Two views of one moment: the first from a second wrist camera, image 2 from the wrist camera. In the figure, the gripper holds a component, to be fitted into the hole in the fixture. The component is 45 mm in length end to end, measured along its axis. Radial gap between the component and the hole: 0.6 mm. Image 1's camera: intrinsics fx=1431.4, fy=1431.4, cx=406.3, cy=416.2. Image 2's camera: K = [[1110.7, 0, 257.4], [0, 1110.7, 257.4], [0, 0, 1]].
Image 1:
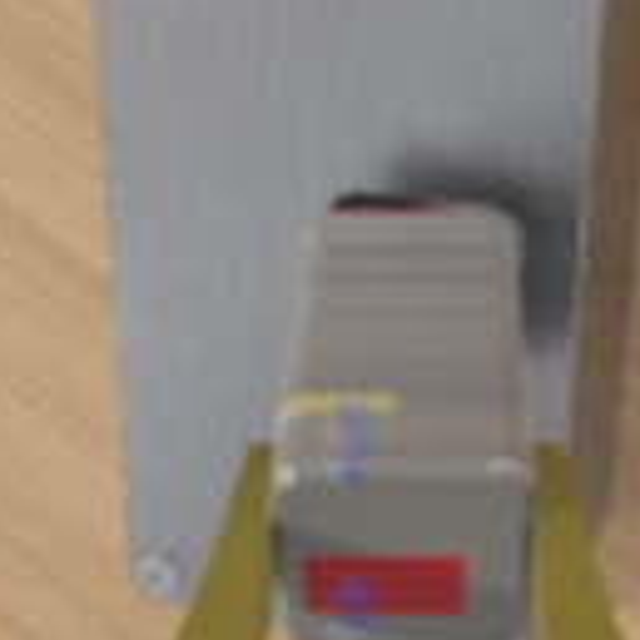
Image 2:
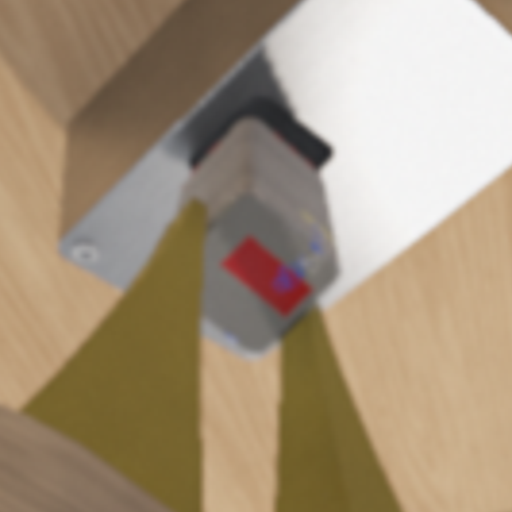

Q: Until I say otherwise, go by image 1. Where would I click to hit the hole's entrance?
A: (421, 296)
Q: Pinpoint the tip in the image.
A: (409, 295)
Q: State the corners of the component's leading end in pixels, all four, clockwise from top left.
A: (313, 213), (504, 213), (498, 370), (321, 370)
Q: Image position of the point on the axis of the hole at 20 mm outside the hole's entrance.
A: (364, 359)
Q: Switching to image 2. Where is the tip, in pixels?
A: (253, 187)
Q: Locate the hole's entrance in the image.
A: (262, 158)
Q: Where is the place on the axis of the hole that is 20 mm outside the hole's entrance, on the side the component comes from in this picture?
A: (272, 222)
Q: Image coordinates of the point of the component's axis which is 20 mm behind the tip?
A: (252, 223)
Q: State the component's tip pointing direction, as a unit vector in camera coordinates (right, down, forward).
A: [0.00, -0.38, 0.92]
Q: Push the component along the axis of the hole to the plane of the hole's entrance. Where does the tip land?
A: (250, 165)
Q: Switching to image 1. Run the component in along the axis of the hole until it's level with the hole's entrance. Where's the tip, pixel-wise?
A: (429, 274)
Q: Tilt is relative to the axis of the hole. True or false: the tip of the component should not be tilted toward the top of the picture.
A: True
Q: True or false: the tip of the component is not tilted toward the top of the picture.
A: False
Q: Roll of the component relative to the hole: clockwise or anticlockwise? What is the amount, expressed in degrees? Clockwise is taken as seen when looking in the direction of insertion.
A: 0.0°
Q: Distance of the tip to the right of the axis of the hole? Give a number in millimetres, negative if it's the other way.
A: +1
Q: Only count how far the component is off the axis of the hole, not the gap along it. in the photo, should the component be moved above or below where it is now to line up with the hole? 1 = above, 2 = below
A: 2
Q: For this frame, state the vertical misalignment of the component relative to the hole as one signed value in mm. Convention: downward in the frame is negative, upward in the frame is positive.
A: +3 mm
